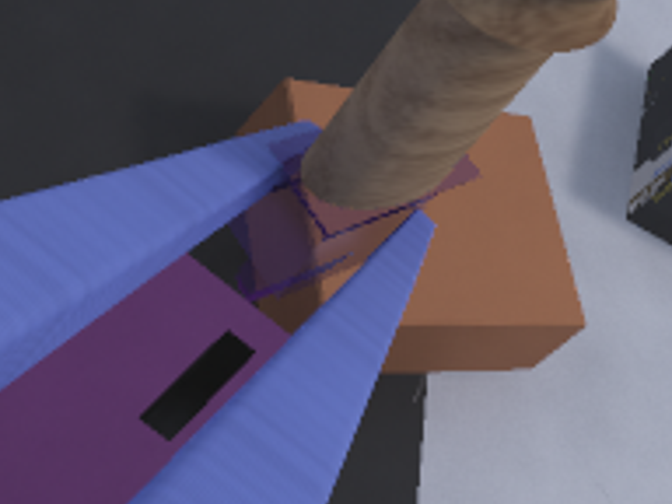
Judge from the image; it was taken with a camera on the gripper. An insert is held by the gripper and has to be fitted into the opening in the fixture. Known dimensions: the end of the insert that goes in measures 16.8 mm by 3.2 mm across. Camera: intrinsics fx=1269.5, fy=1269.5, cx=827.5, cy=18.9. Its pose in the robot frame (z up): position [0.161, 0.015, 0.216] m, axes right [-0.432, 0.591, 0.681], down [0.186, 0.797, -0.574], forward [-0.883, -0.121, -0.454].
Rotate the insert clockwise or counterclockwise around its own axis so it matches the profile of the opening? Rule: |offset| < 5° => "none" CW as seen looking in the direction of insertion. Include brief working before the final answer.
Across its tip, its midline runs from (280, 271) to (290, 285)
Matched to the opening, that would run from (278, 272) to (292, 284)
So it's rolled about 20° clockwise
So: counterclockwise
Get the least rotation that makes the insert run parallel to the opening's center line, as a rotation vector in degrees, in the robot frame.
[0, 0, 0]
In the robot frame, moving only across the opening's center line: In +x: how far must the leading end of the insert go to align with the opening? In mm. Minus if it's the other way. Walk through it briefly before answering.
Move right ≈ 0.0 mm, along [-0.39, 0.92, 0.07]
Move away from the camera ≈ 1.0 mm, along [-0.92, -0.39, -0.01]
x: 0.0 × -0.39 + 1.0 × -0.92 = -0.9 mm
So: -0.9
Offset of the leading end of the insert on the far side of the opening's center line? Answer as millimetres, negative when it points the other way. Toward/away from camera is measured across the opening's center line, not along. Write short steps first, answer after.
Tip at (285, 278), opening at (199, 383)
Gap along the axis ≈ 29.5 mm
Pushed straight in, it lands at (195, 388)
Its miss has a component of 6.5 px towards the camera
Scale that way ≈ 6.57 px/mm
Offset = 6.5 / 6.57 = 1.0 mm
So: -1.0
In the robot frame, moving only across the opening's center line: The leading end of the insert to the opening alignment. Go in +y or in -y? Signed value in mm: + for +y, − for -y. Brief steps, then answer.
Move right ≈ 0.0 mm, along [-0.39, 0.92, 0.07]
Move away from the camera ≈ 1.0 mm, along [-0.92, -0.39, -0.01]
y: 0.0 × 0.92 + 1.0 × -0.39 = -0.4 mm
So: -0.4
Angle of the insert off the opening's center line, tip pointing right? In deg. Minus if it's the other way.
0
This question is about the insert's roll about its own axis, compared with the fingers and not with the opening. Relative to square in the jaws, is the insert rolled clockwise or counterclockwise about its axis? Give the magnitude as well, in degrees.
clockwise, 20°
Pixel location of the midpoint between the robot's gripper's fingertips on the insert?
(359, 188)
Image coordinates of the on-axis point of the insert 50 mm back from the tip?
(475, 45)
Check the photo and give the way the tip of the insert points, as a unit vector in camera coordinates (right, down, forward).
[-0.63, 0.62, 0.46]
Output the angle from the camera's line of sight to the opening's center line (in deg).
34°
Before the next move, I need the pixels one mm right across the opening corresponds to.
7.2
